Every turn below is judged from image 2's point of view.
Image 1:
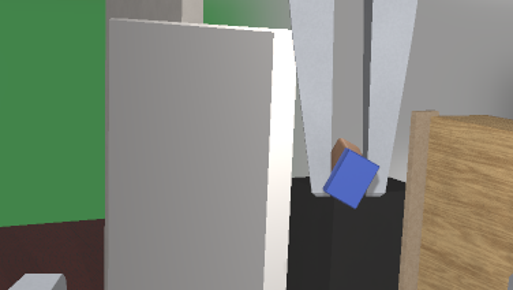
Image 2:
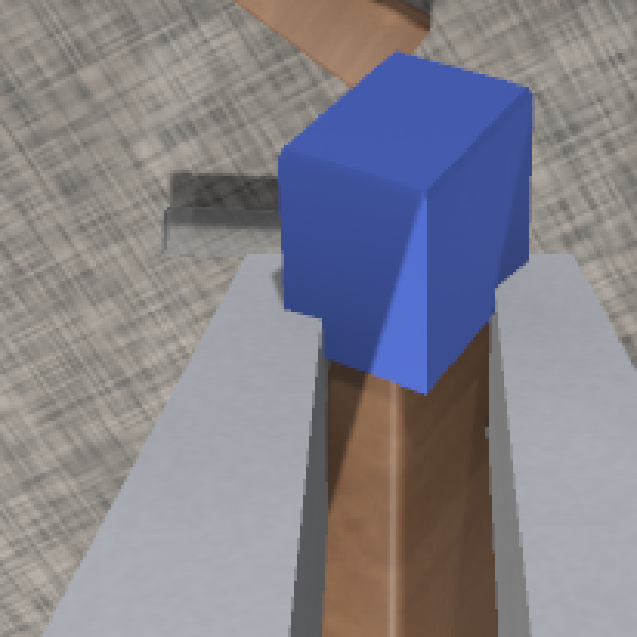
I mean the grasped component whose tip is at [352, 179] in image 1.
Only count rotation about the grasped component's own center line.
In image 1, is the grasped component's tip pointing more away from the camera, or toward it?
Toward
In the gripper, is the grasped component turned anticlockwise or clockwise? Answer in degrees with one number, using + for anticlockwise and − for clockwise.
-29
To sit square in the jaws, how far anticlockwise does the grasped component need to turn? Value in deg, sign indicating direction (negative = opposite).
29
